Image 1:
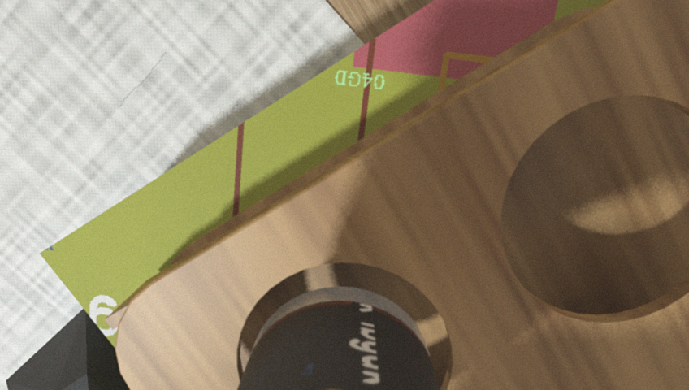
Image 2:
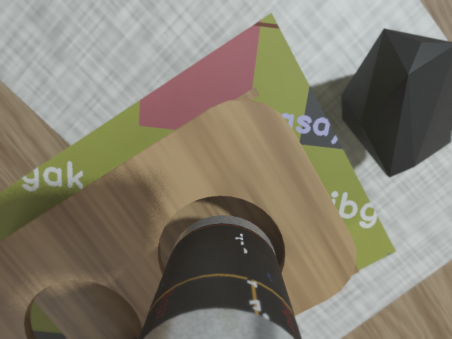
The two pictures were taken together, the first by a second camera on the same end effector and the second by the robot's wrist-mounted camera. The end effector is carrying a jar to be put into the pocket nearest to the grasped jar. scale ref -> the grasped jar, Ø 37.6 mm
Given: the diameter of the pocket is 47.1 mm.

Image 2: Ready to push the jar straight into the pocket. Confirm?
Yes. It's lined up and straight, so slide it straight in.
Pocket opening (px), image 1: [344, 364]
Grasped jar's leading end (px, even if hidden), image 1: [340, 364]
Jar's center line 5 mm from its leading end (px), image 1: [340, 378]
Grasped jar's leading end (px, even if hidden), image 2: [223, 261]
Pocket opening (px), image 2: [221, 256]
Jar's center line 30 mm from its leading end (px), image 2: [221, 326]
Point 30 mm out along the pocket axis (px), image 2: [218, 318]
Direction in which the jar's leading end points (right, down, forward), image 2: [0.01, -0.23, 0.97]
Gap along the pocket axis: 1.5 mm
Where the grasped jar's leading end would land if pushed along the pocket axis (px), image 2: [223, 258]
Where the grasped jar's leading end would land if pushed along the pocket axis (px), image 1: [340, 360]
